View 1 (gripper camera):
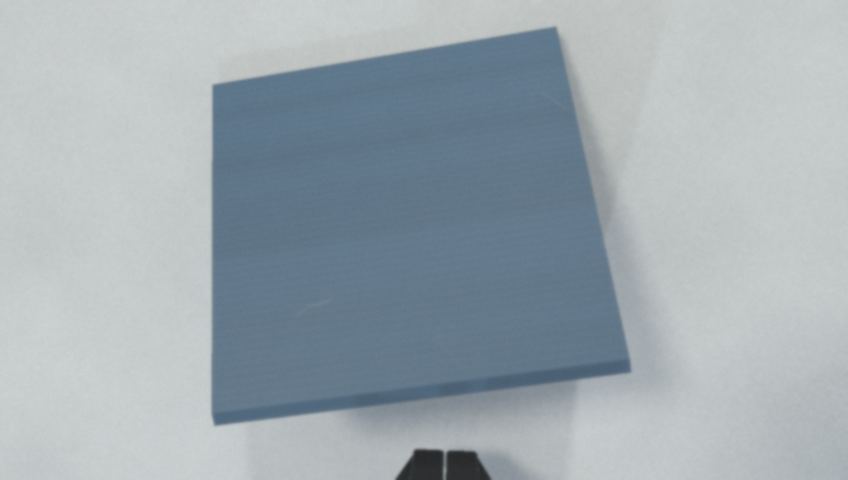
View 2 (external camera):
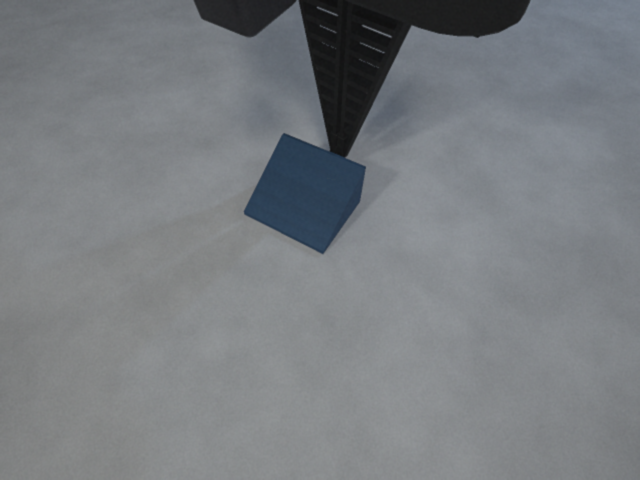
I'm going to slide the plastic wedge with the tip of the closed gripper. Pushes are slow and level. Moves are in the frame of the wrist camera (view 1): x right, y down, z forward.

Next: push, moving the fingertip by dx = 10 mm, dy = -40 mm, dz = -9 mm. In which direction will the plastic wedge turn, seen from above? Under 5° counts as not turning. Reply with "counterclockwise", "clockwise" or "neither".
counterclockwise
